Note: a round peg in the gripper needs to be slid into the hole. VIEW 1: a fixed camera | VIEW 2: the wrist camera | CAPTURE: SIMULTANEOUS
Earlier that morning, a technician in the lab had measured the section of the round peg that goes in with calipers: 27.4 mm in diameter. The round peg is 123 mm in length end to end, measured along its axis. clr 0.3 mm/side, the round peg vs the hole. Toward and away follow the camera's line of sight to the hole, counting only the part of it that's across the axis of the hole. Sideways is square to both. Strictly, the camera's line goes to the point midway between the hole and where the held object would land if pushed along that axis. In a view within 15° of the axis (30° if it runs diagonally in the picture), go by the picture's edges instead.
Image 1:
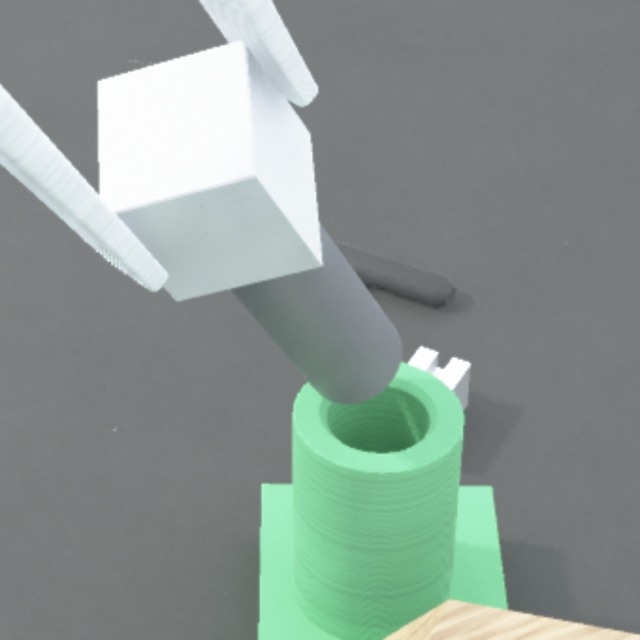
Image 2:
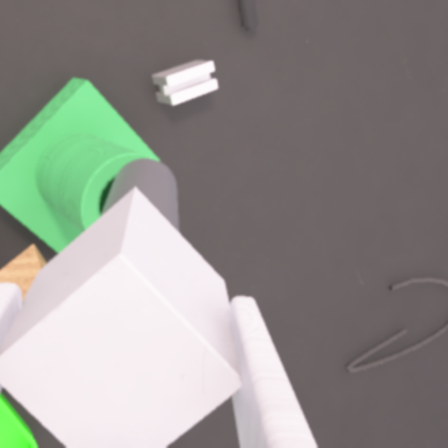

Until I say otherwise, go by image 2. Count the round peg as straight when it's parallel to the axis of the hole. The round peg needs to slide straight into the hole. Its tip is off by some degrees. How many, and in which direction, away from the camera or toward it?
27 degrees, away from the camera.
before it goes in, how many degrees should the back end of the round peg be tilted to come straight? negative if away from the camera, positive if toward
-27°
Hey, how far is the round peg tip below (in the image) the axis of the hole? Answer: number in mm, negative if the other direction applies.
-8.8
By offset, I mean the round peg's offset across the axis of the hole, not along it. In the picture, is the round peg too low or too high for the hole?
It's too high in the picture.
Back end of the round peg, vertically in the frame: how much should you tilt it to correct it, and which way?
17°, up
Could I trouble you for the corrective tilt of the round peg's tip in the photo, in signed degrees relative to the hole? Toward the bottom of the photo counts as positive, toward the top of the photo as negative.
+17°
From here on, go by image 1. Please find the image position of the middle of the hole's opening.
[378, 412]
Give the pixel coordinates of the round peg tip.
[353, 357]
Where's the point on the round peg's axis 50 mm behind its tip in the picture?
[289, 274]
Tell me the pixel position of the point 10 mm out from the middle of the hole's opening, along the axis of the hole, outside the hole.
[379, 384]
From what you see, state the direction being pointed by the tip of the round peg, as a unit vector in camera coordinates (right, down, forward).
[0.38, 0.50, 0.78]
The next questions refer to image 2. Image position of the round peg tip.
[144, 189]
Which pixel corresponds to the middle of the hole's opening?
[129, 203]
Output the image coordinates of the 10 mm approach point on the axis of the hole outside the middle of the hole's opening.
[139, 209]
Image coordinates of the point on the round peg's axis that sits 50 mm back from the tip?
[138, 233]
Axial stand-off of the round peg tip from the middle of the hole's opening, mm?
13.2 mm
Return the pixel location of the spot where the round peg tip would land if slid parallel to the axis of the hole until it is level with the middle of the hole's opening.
[130, 181]
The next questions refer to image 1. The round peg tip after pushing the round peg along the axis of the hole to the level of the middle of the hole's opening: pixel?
[352, 394]
